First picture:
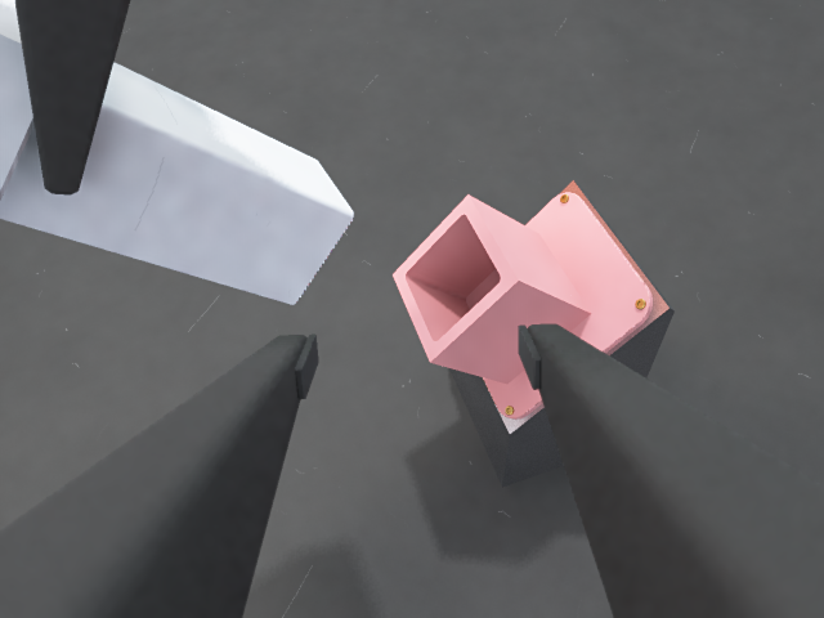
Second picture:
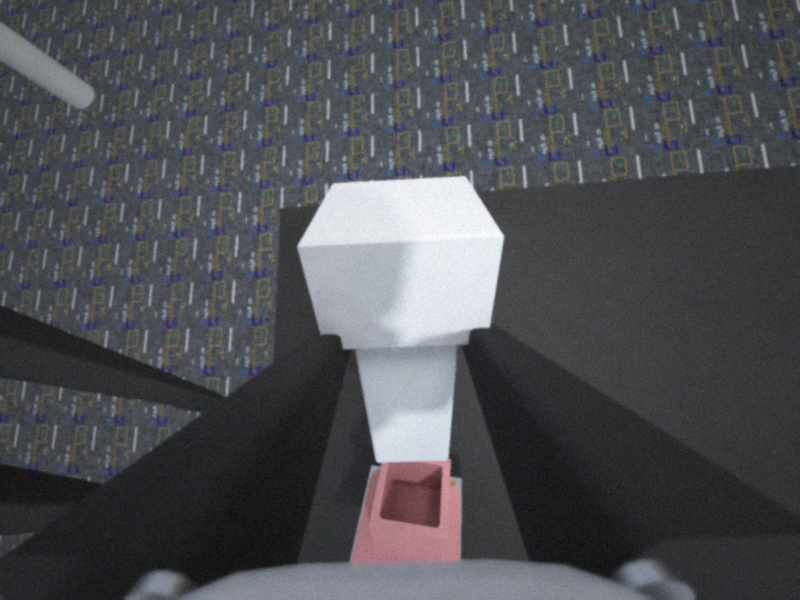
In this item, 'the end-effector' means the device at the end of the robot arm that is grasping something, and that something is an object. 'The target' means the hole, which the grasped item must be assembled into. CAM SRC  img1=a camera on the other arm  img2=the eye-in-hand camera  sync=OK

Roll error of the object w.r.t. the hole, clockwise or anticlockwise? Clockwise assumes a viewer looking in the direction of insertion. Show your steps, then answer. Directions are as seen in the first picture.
Across its tip, its midline runs from x=280, y=272 to x=335, y=188
Matched to the hole, that would run from x=278, y=266 to x=337, y=194
So it's rolled about 10° anticlockwise
Answer: Anticlockwise
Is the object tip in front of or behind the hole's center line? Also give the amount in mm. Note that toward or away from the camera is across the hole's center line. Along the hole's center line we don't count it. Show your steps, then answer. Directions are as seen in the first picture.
The first picture: tip at x=307, y=231, hole at x=449, y=277
The second picture: tip at x=410, y=428, hole at x=412, y=490
Let g be the gap along the axis, d the offset away from the first picture's camera, and s the offset downward in the first picture
s ≈ 4.1 mm
In the first picture it looks 50.5 mm out along the axis: 0.72 g + 0.69 d - 0.01 s = 50.5
In the second picture it looks 0.9 mm across the axis (right is positive): 0.94 d - 0.35 s = 0.9
Solving: g = 67.8 mm, d = 2.5 mm
Answer: 2.5 mm behind
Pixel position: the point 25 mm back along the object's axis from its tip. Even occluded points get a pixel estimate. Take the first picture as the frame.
x=243, y=206
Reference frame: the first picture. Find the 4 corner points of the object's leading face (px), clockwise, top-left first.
x=317, y=163, x=354, y=217, x=296, y=303, x=266, y=244
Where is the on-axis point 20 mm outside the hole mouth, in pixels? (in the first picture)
x=414, y=262
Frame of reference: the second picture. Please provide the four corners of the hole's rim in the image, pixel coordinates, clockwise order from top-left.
x=389, y=458, x=442, y=465, x=439, y=528, x=378, y=518
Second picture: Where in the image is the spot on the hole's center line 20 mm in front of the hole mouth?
x=411, y=476
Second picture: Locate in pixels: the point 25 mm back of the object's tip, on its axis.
x=409, y=401
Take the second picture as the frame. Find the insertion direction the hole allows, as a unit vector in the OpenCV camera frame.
[0.05, 0.80, 0.60]
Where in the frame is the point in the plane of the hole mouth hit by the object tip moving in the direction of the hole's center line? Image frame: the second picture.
x=413, y=482
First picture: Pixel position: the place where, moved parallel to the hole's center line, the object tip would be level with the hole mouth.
x=441, y=285
